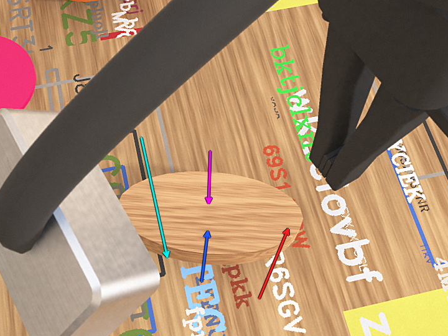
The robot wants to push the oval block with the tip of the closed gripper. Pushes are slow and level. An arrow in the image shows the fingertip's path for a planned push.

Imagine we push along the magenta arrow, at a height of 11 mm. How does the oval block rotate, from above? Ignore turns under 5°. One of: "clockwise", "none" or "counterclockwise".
none
